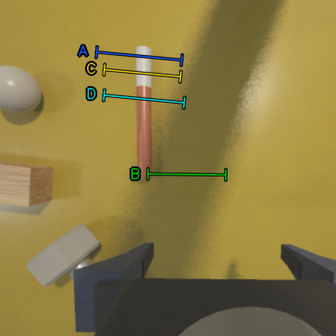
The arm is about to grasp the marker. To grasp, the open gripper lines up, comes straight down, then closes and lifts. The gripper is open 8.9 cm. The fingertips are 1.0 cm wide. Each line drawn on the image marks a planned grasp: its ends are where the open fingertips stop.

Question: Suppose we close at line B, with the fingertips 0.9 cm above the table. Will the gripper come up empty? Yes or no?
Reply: Yes
